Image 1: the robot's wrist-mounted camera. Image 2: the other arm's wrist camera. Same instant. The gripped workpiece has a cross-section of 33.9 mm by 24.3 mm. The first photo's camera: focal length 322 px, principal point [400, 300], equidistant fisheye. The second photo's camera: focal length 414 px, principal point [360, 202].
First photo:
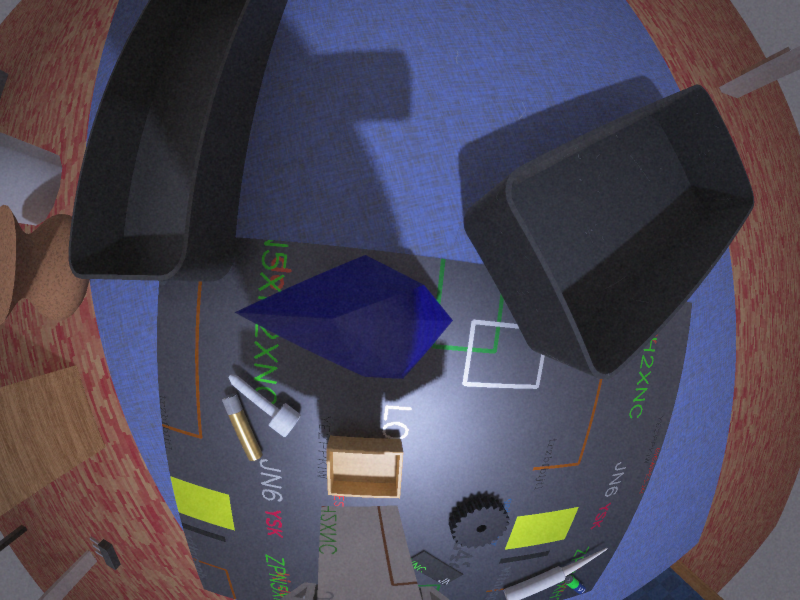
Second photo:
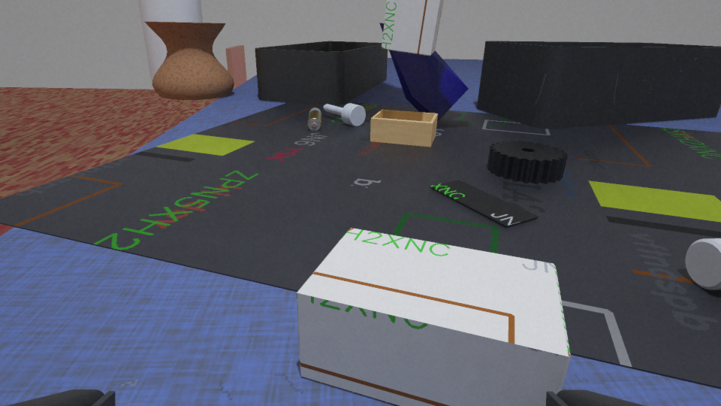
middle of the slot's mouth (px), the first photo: [364, 475]
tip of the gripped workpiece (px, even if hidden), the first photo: [359, 523]
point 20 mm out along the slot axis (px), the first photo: [363, 495]
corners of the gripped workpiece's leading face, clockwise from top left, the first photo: [322, 505], [395, 505], [393, 537], [325, 538]
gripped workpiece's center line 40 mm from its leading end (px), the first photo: [366, 591]
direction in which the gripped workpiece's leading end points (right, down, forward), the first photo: [-0.16, -0.11, 0.98]
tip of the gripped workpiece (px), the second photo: [408, 50]
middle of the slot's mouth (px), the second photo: [405, 115]
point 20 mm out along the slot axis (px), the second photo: [407, 87]
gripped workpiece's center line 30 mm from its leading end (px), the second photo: [415, 3]
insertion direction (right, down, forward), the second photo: [-0.02, 0.92, 0.40]
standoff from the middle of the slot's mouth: 45 mm
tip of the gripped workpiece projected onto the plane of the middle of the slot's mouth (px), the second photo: [404, 115]
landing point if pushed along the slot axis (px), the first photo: [362, 473]

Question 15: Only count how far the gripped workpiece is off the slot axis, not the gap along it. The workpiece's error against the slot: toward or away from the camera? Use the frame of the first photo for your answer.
Toward

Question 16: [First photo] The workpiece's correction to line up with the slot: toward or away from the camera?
Away

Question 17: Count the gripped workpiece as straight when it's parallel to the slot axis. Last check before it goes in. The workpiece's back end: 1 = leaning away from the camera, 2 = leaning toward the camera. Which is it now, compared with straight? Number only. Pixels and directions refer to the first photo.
1

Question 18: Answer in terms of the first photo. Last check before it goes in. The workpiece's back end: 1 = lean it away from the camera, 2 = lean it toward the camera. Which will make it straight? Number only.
2

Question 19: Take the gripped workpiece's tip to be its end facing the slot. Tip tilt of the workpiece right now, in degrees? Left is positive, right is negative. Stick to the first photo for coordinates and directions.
+5.7°

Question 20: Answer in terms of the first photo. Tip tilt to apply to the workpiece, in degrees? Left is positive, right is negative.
-5.7°

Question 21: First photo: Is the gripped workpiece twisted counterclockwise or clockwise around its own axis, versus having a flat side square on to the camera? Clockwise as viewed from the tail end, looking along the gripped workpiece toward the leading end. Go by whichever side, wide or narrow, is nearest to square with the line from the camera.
clockwise

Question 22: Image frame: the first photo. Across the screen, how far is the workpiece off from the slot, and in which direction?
1 mm to the left

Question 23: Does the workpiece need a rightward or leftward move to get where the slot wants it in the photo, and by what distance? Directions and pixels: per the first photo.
Rightward, 1 mm
